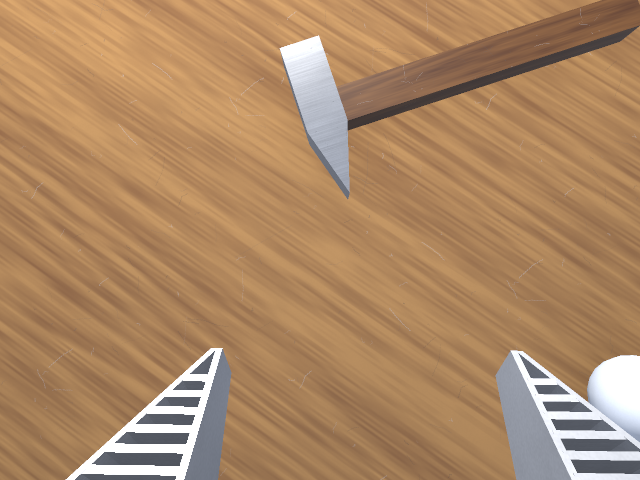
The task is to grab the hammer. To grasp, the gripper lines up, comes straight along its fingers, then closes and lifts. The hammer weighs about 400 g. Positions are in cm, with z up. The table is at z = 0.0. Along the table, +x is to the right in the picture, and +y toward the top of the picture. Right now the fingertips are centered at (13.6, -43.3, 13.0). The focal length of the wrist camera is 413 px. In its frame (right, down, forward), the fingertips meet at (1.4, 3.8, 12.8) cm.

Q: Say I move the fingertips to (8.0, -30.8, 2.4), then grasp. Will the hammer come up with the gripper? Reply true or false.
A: false

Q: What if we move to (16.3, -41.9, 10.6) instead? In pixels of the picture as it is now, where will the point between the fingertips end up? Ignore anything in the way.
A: (432, 309)

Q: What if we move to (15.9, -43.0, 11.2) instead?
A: (424, 341)

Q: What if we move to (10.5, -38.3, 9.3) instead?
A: (280, 216)

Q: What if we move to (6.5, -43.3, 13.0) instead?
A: (138, 360)
